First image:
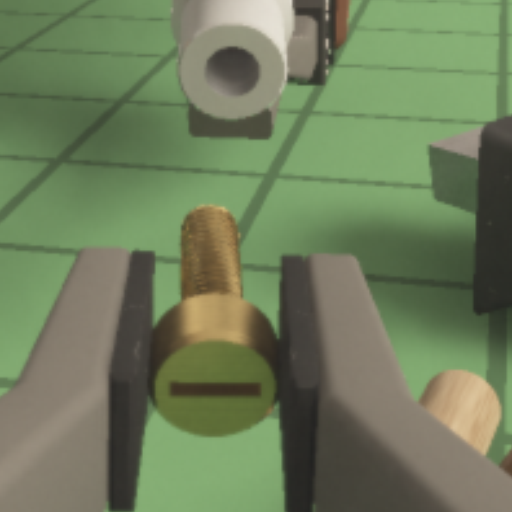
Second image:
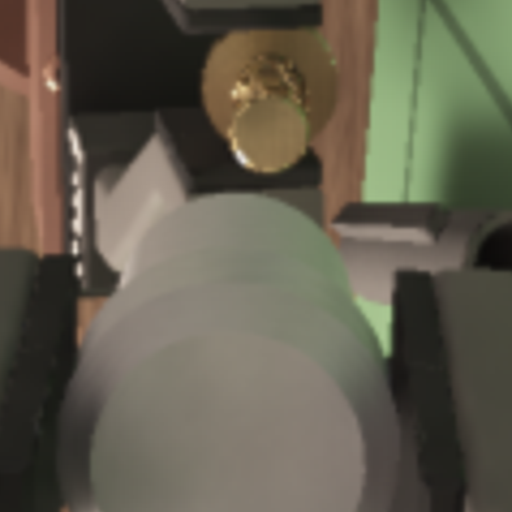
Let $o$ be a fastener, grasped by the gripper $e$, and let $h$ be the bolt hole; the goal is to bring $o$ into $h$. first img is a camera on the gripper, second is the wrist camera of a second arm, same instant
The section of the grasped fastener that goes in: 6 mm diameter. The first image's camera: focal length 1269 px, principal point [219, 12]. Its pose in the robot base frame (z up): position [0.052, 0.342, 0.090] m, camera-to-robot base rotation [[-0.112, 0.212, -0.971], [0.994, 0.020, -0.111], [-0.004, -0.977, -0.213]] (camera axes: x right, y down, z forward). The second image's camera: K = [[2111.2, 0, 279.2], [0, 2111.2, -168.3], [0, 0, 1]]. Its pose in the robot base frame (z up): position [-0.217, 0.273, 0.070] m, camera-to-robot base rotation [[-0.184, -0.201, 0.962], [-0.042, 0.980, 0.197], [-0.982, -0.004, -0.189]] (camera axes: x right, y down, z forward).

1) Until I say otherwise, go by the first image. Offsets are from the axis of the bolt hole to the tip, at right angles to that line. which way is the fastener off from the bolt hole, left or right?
left
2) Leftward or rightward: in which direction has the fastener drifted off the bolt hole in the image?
Leftward
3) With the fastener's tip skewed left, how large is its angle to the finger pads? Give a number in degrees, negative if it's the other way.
2.5
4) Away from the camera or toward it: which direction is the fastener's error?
Away from the camera.
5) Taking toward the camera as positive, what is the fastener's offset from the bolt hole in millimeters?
-2 mm
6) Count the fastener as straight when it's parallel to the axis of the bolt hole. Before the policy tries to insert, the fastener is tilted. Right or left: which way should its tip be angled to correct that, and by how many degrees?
Right, 2.0 degrees
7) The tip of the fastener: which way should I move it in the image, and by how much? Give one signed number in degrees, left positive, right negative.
-2.0°
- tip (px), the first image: [209, 228]
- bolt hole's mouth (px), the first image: [232, 72]
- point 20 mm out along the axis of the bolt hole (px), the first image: [232, 149]
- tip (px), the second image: [269, 134]
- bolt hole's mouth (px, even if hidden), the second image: [235, 305]
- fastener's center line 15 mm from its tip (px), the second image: [270, 97]
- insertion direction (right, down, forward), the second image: [0.01, 0.10, -1.00]
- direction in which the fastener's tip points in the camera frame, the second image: [0.00, 0.06, -1.00]
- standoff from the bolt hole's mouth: 33 mm
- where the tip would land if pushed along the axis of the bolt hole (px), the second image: [269, 267]
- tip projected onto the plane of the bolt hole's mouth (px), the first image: [213, 86]
